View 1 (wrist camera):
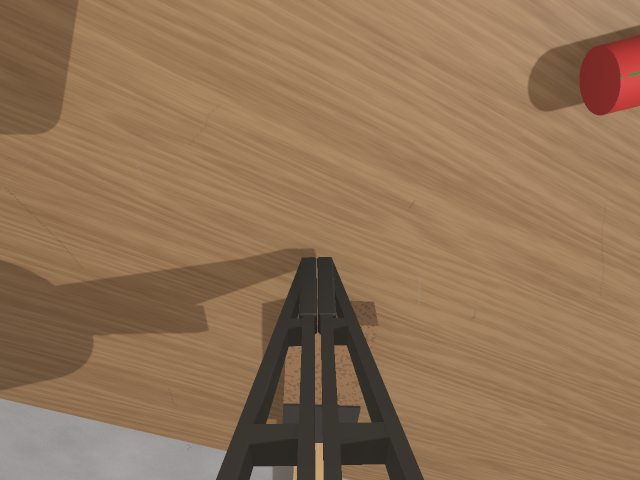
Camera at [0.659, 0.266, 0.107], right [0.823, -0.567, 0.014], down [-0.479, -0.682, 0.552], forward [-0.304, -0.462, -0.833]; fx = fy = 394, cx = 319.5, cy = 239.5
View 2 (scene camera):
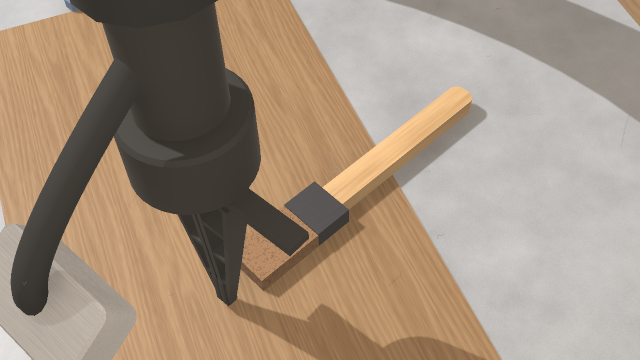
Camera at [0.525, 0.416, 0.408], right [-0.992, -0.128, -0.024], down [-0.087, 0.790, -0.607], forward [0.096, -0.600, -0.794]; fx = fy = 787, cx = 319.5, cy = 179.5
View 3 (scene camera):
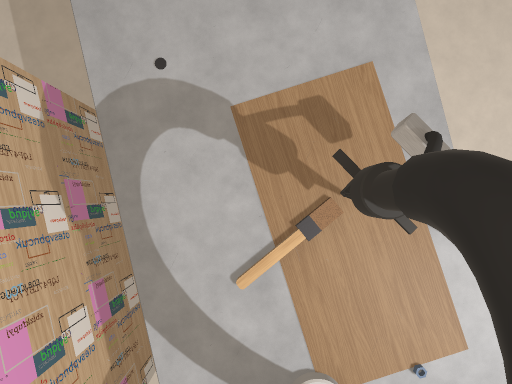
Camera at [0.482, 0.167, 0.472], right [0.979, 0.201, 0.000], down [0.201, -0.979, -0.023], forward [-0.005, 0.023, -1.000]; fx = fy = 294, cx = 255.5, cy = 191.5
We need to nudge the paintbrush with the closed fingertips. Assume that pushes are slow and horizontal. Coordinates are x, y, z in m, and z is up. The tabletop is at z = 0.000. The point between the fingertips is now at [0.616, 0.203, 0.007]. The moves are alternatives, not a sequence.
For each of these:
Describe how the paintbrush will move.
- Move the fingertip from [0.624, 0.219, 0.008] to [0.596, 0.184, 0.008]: It slides along with almost no turn.
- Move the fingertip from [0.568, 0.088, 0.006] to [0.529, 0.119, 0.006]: It slides, and turns clockwise by about 20° (seen from above).
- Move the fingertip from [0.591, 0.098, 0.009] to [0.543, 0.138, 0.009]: It slides, and turns counterclockwise by about 20° (seen from above).
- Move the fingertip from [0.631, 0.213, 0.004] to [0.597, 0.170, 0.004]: It slides along with almost no turn.
